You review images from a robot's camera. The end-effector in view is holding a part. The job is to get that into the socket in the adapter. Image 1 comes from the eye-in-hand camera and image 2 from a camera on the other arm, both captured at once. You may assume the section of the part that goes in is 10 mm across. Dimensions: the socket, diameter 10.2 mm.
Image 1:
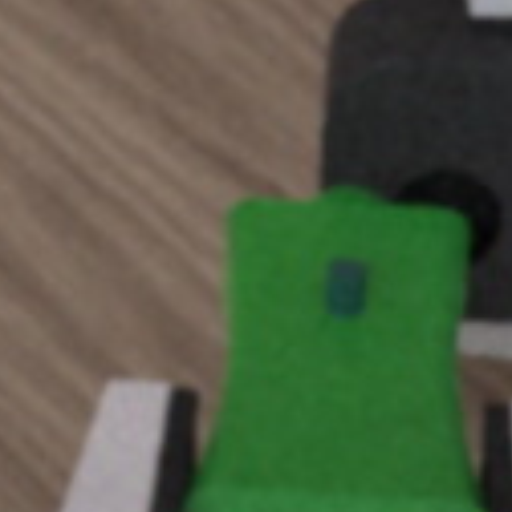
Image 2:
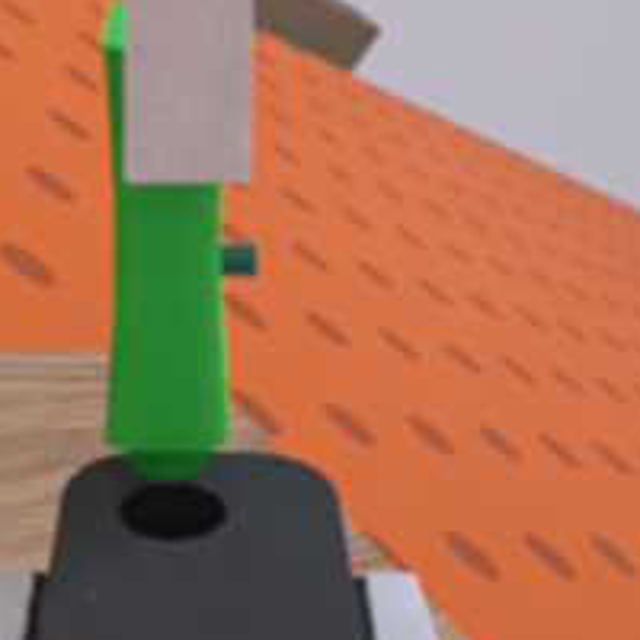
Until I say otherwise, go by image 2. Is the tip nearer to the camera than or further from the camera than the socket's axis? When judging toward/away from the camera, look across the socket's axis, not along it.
further

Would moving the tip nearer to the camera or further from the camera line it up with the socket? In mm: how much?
nearer, 8.9 mm

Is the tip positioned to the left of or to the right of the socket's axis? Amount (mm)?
left, 0.4 mm
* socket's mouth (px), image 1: (446, 219)
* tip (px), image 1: (347, 220)
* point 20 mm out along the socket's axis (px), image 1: (453, 353)
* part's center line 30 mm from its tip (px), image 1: (339, 433)
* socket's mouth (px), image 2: (172, 511)
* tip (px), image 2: (168, 461)
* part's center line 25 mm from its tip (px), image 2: (168, 218)
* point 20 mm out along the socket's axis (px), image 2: (173, 307)
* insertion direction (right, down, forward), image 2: [0.00, 0.98, 0.19]
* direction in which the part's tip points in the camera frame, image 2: [0.00, 0.98, 0.19]
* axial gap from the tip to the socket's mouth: 0.2 mm
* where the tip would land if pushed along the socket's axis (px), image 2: (168, 462)
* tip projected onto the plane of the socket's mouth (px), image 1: (347, 219)

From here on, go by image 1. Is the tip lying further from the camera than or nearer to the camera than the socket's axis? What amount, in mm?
0.0 mm
